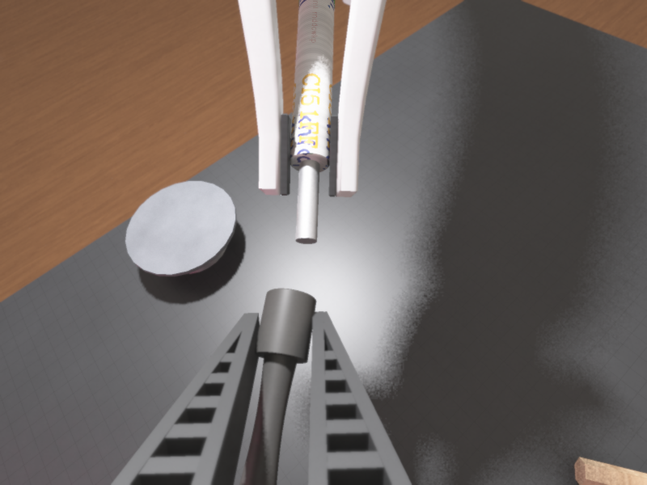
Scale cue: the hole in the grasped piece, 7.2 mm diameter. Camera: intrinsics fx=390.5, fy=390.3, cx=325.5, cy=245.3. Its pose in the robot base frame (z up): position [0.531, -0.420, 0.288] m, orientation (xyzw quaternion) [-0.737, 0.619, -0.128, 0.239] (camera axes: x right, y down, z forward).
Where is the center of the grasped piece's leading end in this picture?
(291, 297)
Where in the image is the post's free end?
(306, 240)
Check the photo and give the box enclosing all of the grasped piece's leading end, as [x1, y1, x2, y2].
[266, 287, 316, 305]
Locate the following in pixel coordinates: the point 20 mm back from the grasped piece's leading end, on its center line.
(279, 364)
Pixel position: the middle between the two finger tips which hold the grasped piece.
(286, 328)
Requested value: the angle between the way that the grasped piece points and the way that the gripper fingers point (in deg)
42
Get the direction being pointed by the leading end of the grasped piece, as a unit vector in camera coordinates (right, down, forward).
[0.13, -0.89, 0.43]
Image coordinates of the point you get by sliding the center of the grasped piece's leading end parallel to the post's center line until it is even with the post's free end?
(294, 241)
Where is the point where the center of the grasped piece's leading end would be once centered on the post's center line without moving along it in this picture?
(303, 296)
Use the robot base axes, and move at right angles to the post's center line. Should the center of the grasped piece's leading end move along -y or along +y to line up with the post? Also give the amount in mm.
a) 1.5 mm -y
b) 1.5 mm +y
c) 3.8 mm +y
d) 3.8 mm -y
d
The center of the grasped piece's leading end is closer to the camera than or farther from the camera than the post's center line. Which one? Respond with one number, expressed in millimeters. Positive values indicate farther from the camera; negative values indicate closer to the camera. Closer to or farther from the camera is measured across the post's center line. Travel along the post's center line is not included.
1.5
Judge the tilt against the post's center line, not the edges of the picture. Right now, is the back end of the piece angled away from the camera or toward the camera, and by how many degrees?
Toward the camera, 8 degrees
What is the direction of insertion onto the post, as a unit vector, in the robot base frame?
[0.96, 0.14, 0.24]
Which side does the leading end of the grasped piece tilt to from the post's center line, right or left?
right
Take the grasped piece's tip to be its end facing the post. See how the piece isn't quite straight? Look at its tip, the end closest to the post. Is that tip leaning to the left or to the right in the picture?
Right
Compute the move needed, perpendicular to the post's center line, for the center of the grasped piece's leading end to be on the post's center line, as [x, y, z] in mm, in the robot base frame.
[0.4, -3.8, 0.8]
